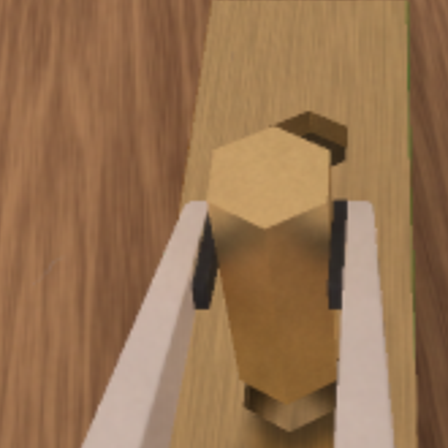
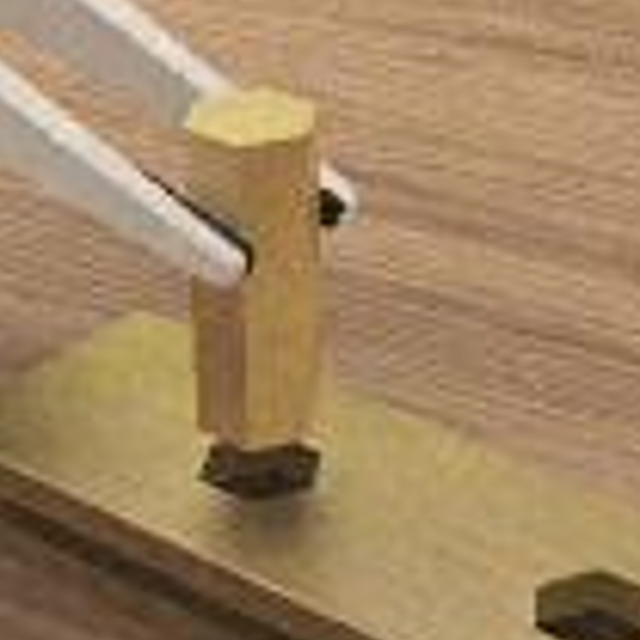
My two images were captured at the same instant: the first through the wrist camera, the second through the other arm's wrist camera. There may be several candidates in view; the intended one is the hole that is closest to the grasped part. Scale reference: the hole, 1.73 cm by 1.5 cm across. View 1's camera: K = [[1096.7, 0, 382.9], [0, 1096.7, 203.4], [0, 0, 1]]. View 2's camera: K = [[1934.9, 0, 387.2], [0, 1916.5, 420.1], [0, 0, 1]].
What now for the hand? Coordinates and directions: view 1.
It's lined up and straight, so guide it straight in.

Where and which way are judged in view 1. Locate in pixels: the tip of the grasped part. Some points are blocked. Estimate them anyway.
(289, 355)

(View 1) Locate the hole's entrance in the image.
(292, 382)

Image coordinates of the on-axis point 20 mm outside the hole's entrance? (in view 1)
(284, 311)

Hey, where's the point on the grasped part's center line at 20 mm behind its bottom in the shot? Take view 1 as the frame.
(281, 279)

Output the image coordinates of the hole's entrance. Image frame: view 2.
(261, 466)

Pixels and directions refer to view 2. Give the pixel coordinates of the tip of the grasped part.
(260, 416)

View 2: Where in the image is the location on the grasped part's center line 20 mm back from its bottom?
(256, 280)

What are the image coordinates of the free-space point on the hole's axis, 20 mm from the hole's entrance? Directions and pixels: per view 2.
(257, 334)

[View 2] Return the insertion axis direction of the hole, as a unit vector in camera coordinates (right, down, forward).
[-0.01, 0.85, 0.53]

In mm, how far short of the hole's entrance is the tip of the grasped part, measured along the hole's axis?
7.8 mm

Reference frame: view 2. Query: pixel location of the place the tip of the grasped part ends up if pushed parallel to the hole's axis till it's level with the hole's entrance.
(261, 466)

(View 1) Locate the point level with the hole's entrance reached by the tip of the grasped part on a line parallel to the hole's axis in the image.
(292, 382)
